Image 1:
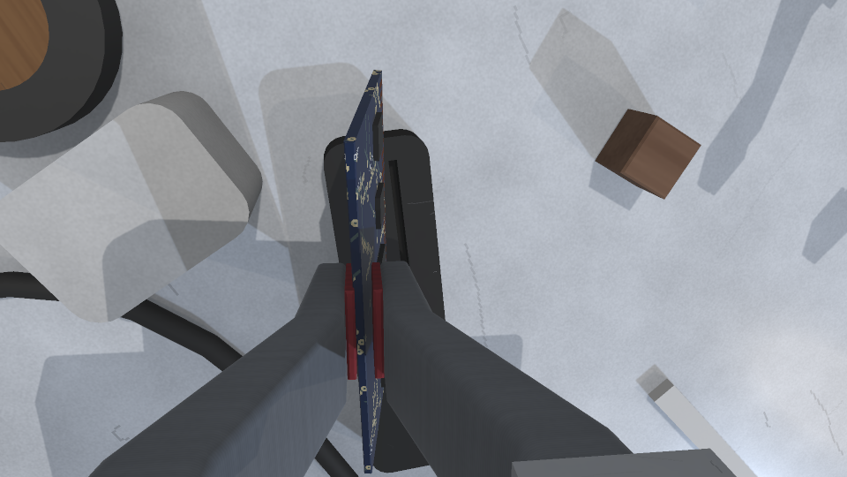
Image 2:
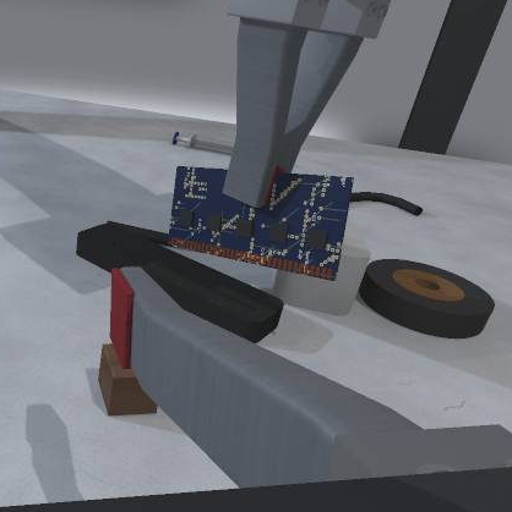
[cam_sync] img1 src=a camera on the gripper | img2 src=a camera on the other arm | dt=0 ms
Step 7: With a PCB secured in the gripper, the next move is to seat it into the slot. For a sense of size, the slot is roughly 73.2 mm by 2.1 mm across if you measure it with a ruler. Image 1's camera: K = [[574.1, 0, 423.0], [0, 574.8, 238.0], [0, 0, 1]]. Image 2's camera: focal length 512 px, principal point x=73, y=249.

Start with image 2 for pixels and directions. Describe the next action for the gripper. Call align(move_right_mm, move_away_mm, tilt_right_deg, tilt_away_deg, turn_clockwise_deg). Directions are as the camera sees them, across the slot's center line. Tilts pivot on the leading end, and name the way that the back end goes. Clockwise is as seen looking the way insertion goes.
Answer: align(-23.5, 5.9, 5, -17, -6)
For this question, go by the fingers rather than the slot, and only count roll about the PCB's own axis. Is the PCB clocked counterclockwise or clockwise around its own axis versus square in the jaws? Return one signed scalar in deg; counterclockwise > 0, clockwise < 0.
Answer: 1
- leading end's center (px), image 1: x=382, y=233
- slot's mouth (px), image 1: x=409, y=297
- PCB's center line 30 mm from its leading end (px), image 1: x=364, y=320
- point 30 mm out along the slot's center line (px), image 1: x=428, y=357
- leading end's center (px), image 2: x=240, y=260
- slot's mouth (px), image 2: x=177, y=272
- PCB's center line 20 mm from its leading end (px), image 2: x=247, y=210
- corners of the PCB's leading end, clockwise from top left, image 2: x=170, y=246, x=172, y=245, x=331, y=280, x=329, y=280
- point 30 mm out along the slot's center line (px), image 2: x=189, y=207
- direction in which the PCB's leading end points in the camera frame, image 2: [-0.09, 0.98, 0.15]
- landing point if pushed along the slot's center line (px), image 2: x=233, y=291
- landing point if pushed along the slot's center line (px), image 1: x=376, y=215
